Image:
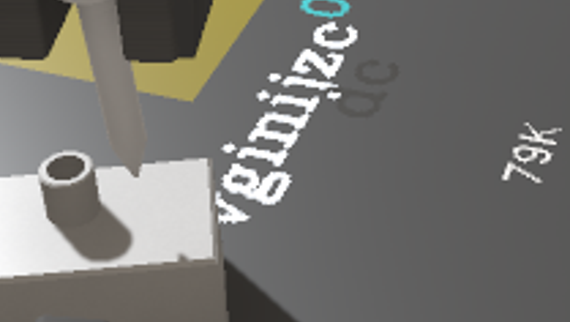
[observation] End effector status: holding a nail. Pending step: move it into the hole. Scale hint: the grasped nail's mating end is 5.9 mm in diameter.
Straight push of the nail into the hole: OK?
Not yet. Tilt the nail's tail end 3° to the right and 10° further from the camera, pivoting on its bottom. Shift the nail 11.0 mm to the left and 5.5 mm further from the camera. Then push it straight in.
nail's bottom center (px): x=136, y=175
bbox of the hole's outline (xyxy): [46, 155, 84, 180]
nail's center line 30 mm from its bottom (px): x=107, y=47
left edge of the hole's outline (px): x=46, y=171
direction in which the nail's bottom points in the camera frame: [0.12, 0.70, 0.71]
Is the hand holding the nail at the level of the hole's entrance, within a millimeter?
yes
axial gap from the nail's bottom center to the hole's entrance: 0.2 mm
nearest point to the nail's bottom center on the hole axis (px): x=65, y=166
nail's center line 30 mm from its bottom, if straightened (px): x=112, y=23
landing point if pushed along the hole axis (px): x=136, y=176
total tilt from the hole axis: 11°
